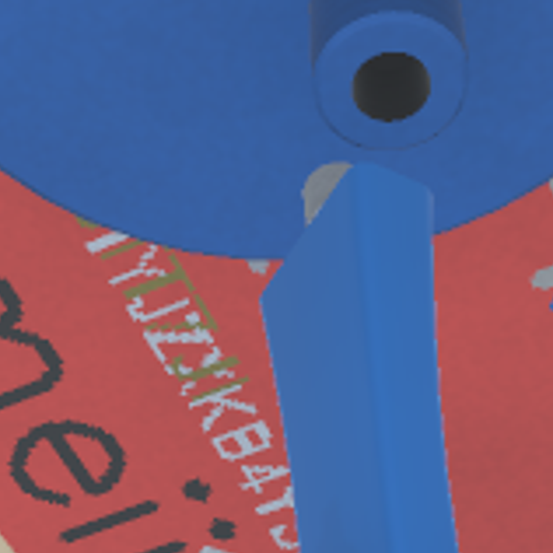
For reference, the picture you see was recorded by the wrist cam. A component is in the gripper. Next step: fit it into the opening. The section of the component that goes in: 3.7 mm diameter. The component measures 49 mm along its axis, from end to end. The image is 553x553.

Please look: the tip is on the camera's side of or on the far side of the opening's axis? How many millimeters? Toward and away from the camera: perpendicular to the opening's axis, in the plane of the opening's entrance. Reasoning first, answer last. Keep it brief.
Tip at [337, 189], opening at [391, 87]
Gap along the axis ≈ 2.0 mm
Pushed straight in, it lands at [336, 168]
Its miss has a component of 76.1 px away from the camera
Scale that way ≈ 15.88 px/mm
Offset = 76.1 / 15.88 = 4.8 mm
So: 4.8 mm to the far side
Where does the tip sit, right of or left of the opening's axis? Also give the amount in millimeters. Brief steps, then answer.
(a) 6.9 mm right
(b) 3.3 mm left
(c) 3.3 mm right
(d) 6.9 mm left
Tip at [337, 189], opening at [391, 87]
Gap along the axis ≈ 2.0 mm
Pushed straight in, it lands at [336, 168]
Its miss has a component of 60.3 px left
Scale that way ≈ 18.42 px/mm
Offset = 60.3 / 18.42 = 3.3 mm
So: b
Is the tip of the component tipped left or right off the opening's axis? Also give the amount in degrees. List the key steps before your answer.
Tip at [337, 189]
20 mm back along its center line: [364, 442]
If it were straight, that would be at [348, 424]
The difference has a component of 14.1 px right
At about 20.69 px/mm, that's 14.1 / 20.69 = 0.7 mm
Its tail end leans asin(0.7 / 20) = 2° that way, so its tip points left
So: 2° left
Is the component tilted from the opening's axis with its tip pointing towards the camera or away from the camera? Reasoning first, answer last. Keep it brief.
If it were straight, the component would be seen about 34° from end-on
It's seen about 38° from end-on
Its tail end leans 38 - 34 = 4° away from the camera, so its tip points towards the camera
So: Towards
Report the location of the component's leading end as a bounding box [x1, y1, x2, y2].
[303, 161, 371, 216]
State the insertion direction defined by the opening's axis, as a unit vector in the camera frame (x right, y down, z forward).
[0.03, -0.72, 0.69]
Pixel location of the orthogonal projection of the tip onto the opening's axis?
[392, 107]
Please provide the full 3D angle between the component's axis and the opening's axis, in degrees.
4
